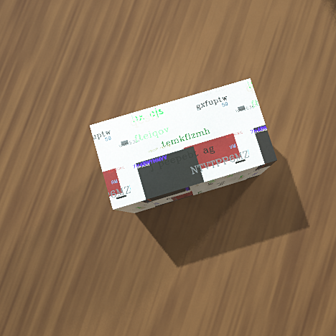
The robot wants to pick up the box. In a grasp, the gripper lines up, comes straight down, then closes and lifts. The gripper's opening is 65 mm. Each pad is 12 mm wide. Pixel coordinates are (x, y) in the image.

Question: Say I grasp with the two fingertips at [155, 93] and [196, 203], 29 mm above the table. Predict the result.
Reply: It's held firmly, and lifts cleanly.
